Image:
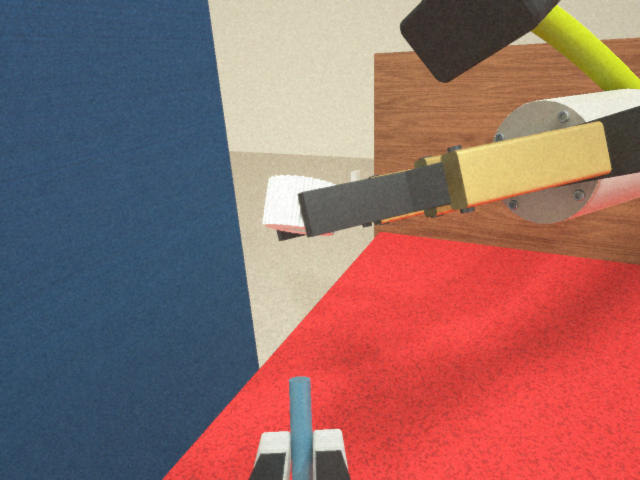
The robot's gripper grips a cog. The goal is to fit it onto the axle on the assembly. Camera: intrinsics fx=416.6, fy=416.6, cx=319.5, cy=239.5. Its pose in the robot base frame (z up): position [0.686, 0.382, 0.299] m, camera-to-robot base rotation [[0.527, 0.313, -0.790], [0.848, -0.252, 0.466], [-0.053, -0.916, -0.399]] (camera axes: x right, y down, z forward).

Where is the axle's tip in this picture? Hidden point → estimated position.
(299,379)

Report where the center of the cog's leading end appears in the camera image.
(298,230)

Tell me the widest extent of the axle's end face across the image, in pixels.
22 px

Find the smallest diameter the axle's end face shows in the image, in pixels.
7 px

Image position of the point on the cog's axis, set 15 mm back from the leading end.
(304,188)

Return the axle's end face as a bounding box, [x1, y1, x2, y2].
[288, 376, 310, 383]

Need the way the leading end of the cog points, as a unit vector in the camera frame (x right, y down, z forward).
[-0.13, 0.99, -0.09]

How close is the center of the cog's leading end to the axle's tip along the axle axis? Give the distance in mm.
48 mm

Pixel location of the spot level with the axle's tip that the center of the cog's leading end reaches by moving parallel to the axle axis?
(303,368)

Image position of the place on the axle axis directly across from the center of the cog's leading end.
(294,227)

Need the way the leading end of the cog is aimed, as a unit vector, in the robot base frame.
[0.31, -0.40, -0.86]

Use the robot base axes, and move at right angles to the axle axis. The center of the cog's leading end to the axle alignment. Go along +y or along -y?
-y

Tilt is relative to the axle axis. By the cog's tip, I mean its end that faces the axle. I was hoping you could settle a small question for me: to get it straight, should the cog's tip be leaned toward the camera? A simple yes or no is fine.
No

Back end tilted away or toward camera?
away

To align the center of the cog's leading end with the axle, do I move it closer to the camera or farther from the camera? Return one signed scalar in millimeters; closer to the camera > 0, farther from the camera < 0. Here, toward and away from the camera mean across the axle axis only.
13

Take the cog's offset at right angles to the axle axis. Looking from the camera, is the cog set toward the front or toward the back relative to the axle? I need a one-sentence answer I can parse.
It is set toward the back.

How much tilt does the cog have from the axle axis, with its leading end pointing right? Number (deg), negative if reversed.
-9.6

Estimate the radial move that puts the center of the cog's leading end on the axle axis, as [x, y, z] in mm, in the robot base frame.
[9.8, -6.4, 5.5]
